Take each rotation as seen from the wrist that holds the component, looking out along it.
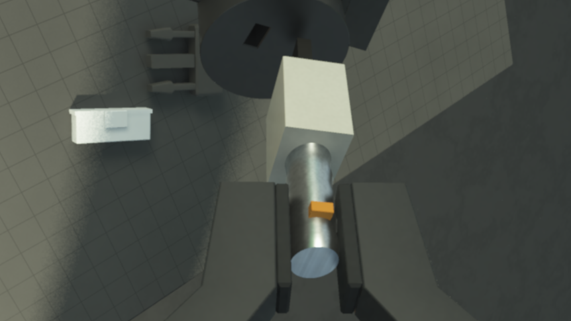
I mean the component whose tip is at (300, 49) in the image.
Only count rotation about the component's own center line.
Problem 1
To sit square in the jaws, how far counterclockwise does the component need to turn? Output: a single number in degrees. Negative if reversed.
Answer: 10
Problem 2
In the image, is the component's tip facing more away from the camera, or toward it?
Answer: Away
